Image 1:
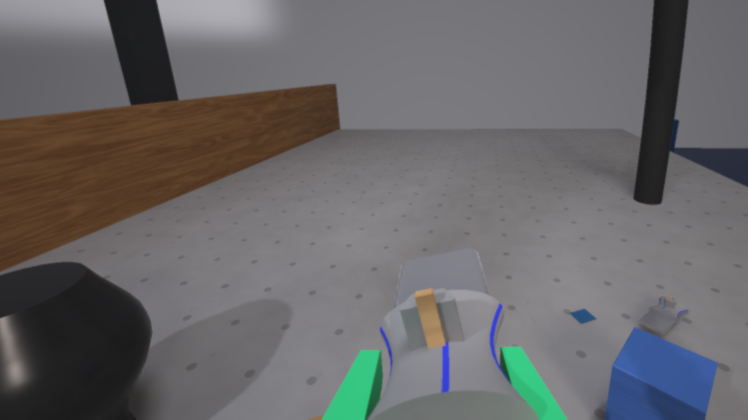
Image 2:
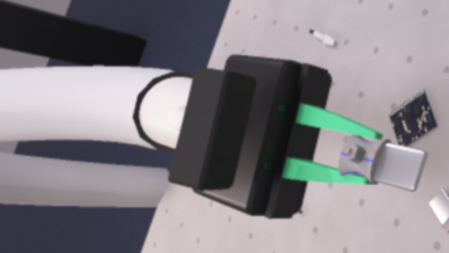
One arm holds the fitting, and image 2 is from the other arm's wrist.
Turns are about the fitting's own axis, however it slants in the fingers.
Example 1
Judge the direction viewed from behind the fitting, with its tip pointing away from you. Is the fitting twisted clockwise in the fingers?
no

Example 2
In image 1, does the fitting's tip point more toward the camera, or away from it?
away

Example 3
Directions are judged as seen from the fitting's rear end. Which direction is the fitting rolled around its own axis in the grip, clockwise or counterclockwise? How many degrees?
counterclockwise, 10.9°

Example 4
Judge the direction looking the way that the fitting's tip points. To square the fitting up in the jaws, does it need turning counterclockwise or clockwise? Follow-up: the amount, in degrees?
clockwise, 10.9°
